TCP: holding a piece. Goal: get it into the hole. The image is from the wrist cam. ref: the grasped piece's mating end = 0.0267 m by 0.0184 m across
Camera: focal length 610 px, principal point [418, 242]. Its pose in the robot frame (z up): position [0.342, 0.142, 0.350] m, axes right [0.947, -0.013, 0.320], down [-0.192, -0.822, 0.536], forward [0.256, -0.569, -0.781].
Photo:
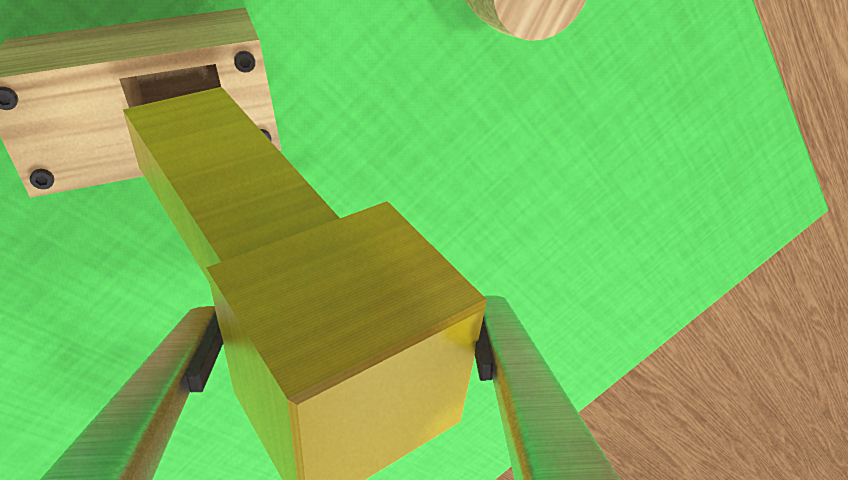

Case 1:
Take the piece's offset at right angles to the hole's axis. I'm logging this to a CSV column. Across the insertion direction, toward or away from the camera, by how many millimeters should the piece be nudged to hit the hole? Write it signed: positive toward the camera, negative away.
1.5

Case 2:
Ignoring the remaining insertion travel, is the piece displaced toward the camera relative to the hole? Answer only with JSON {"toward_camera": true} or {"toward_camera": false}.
{"toward_camera": false}

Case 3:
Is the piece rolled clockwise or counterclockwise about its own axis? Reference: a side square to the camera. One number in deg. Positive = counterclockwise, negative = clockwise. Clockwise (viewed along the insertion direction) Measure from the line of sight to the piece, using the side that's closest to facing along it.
-21.1

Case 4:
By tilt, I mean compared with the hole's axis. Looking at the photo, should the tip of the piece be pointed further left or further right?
It should be pointed further right.

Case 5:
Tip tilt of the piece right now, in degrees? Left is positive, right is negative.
+17.9°

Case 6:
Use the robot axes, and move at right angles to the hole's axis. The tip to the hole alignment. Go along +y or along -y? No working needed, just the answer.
+y

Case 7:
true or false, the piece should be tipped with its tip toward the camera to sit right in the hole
false

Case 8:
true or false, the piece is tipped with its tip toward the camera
true

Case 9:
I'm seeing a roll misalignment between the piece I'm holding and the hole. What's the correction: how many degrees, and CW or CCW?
3.3° CCW

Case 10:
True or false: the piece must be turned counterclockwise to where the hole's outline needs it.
True

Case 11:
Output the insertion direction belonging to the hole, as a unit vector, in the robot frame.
[0.00, 0.00, -1.00]

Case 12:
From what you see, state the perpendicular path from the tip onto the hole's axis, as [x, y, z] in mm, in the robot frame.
[-0.3, 1.6, 0.0]

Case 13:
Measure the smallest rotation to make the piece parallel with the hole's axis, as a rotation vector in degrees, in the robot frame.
[-9, -17, 0]

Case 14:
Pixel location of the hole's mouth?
[177, 101]

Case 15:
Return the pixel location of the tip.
[180, 127]

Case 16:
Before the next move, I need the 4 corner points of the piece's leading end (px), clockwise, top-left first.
[122, 109], [221, 86], [230, 142], [139, 167]

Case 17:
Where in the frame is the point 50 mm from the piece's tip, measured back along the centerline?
[254, 227]

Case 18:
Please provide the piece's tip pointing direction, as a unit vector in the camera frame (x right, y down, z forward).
[-0.57, -0.58, 0.58]

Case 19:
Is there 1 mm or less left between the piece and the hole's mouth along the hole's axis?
No

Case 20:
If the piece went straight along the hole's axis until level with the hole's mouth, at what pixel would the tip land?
[179, 106]

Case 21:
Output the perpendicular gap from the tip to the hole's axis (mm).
1.6 mm
